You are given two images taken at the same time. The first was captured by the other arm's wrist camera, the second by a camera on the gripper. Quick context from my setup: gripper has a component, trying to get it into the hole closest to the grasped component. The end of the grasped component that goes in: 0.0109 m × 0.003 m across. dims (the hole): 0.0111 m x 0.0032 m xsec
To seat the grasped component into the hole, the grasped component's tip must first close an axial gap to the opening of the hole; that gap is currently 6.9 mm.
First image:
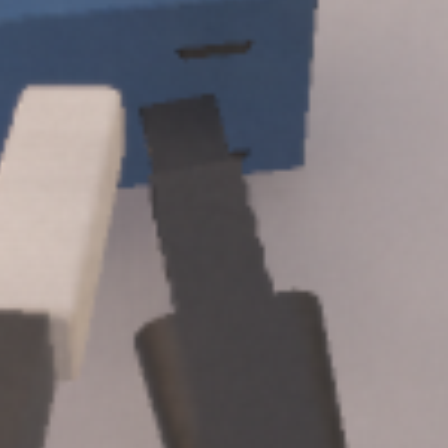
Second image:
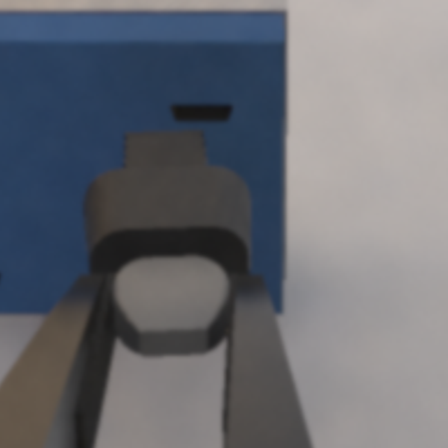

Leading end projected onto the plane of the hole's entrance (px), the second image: [166, 125]
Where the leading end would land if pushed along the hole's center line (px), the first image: [171, 63]
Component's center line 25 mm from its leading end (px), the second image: [166, 190]
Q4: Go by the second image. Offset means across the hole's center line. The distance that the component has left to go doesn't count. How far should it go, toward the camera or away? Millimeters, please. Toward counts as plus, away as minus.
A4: +3.2 mm
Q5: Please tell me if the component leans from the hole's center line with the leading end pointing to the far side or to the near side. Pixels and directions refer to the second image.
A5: Far side
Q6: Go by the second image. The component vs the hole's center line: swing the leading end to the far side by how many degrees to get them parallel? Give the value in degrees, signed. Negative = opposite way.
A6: -4.4
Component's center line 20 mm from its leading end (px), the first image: [205, 229]
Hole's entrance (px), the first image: [214, 50]
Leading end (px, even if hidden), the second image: [164, 139]
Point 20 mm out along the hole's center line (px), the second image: [196, 157]
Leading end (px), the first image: [177, 105]
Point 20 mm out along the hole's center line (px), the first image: [232, 176]
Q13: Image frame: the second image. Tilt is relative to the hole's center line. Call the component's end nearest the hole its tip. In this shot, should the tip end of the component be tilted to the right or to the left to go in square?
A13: It should be tilted to the right.
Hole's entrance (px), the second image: [201, 113]
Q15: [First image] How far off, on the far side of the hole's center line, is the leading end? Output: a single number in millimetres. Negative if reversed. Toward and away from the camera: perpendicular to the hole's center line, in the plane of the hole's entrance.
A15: 1.9
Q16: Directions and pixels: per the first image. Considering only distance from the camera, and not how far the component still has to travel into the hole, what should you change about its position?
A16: Move it closer to the camera
